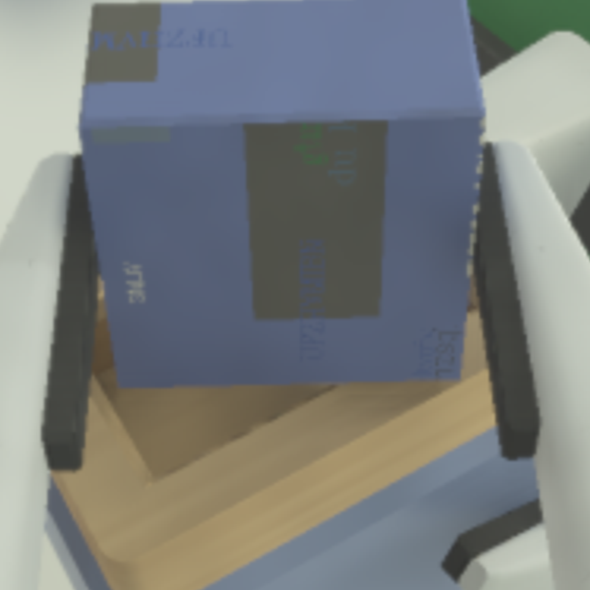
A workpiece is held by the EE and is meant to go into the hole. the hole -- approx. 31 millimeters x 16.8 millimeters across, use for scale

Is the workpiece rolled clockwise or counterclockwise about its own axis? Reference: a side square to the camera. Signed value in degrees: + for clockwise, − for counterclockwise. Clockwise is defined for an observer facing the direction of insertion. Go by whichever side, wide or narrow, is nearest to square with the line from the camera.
0
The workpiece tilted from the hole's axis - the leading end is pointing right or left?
left
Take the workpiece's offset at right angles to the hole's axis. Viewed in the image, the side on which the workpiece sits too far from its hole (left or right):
Right
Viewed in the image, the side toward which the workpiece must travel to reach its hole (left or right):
Left
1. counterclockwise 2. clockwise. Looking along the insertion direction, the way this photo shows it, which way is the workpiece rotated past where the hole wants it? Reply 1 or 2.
2
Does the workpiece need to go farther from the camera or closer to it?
Farther from the camera, by 3 mm.
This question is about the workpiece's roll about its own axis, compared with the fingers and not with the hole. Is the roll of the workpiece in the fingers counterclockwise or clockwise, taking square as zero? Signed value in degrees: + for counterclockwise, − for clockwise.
0
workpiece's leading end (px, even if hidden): (287, 323)
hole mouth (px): (270, 312)
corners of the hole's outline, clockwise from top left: (67, 326), (373, 178), (477, 299), (151, 470)
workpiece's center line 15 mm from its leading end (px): (284, 199)
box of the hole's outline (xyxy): [67, 178, 477, 470]
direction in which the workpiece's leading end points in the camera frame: [0.02, 0.73, 0.68]
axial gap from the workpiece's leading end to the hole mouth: 2 mm
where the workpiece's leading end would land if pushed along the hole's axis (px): (289, 334)
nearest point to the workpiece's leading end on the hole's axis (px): (268, 301)
